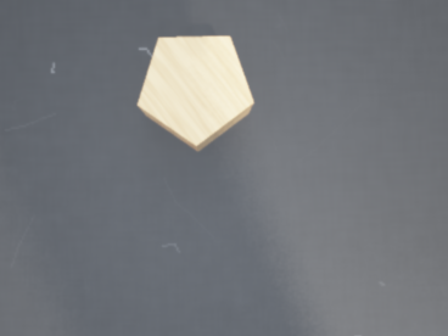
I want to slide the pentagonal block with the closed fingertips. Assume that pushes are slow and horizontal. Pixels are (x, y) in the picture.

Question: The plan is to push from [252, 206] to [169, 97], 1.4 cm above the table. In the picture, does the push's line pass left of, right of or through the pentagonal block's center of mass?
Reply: Left of it

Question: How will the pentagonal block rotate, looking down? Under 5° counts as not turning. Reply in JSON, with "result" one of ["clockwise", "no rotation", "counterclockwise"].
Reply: {"result": "clockwise"}
